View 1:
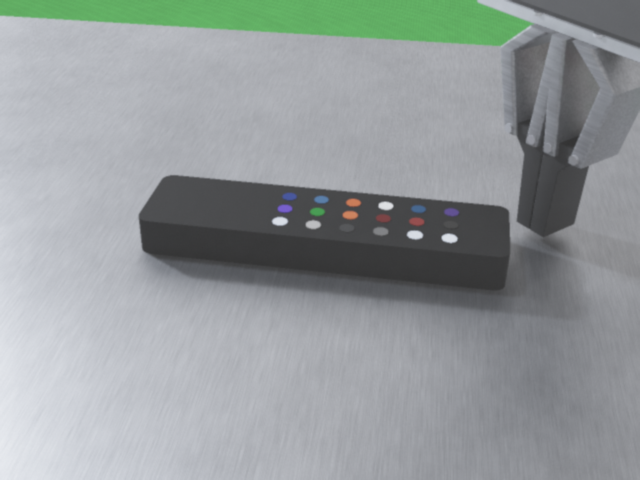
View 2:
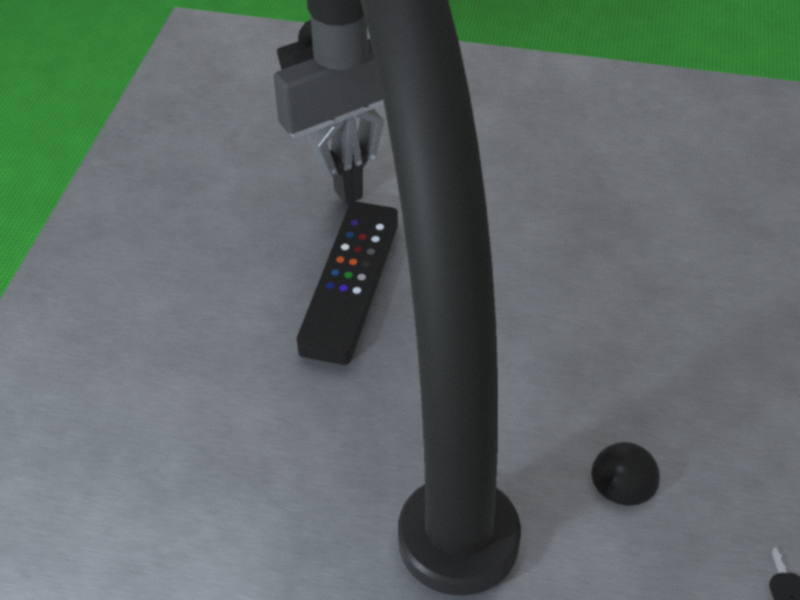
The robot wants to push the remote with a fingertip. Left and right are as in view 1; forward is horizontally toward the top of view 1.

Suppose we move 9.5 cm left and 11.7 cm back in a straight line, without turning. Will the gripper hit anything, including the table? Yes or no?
Yes
